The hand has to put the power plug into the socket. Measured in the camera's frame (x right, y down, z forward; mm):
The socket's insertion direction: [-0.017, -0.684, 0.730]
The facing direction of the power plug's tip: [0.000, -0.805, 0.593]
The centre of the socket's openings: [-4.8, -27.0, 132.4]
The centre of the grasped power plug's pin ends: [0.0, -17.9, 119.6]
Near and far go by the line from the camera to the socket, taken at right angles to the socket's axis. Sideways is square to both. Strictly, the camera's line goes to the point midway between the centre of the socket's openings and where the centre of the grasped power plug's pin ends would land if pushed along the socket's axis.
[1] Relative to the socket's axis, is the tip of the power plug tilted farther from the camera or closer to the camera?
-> closer
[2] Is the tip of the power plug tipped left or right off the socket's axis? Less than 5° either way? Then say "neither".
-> neither
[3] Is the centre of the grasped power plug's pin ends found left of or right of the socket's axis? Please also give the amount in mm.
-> right, 4.5 mm
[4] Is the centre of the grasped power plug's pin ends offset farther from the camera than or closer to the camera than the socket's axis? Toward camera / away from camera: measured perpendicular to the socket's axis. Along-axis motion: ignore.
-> closer
